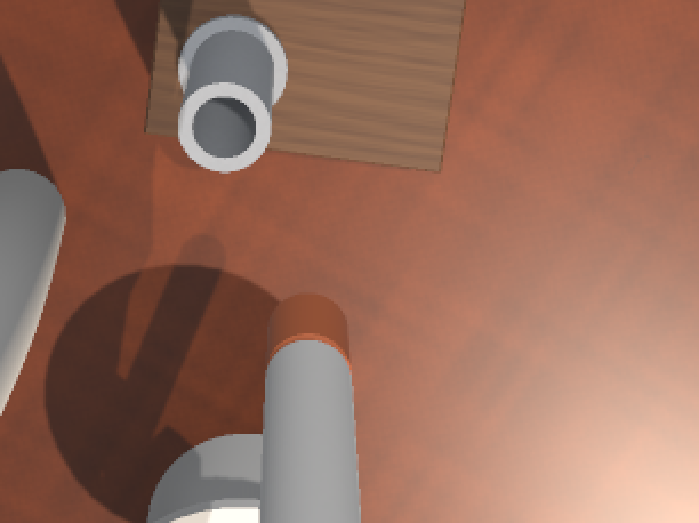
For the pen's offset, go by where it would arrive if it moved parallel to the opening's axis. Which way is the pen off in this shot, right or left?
It's off to the right.
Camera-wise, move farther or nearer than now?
Farther
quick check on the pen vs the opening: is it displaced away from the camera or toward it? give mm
toward the camera, 3.5 mm
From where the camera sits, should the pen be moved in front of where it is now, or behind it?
behind
